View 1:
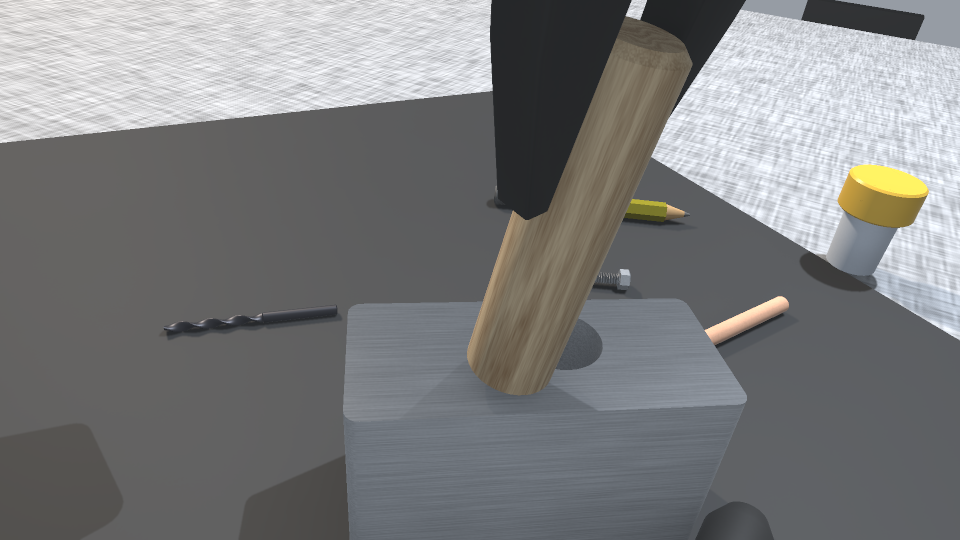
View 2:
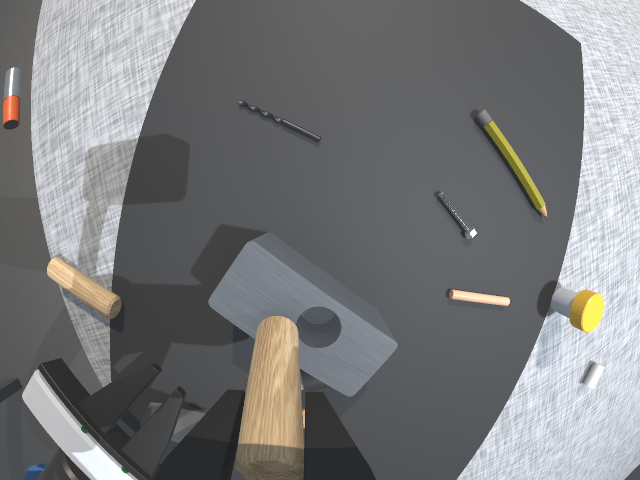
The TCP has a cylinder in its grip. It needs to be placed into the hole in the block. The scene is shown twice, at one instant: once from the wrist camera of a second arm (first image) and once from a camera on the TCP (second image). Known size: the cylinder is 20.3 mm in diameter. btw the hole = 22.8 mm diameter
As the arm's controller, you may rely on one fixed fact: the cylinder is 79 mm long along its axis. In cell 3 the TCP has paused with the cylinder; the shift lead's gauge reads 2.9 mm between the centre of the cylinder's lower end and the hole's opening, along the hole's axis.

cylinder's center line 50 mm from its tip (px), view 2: (273, 405)
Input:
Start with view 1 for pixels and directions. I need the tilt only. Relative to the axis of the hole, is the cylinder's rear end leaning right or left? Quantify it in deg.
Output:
right, 10 degrees
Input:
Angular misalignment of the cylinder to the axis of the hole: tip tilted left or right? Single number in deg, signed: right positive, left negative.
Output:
-10
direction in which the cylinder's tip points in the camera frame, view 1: [-0.24, 0.77, 0.59]
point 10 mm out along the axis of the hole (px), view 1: (563, 308)
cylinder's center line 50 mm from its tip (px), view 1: (578, 184)
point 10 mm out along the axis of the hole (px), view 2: (318, 336)
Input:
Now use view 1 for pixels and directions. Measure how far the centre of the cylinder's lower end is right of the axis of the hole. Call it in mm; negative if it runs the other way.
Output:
-11.0
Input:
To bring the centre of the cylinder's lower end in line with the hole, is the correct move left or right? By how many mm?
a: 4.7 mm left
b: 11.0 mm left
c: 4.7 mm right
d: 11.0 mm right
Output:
d
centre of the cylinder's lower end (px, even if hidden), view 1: (507, 367)
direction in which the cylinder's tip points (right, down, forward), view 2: [-0.09, -0.26, 0.96]
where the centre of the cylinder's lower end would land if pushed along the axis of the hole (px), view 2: (278, 329)
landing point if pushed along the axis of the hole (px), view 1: (506, 376)
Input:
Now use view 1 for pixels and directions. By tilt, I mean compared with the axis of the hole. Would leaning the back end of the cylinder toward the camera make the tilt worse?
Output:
Yes
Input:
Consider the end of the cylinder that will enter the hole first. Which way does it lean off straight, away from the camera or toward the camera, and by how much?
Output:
Away from the camera, 2°
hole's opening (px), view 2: (318, 327)
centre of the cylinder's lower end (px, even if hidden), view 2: (277, 331)
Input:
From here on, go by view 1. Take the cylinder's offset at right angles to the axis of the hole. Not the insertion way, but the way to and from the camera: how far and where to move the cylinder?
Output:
16.9 mm farther from the camera
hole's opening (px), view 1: (558, 339)
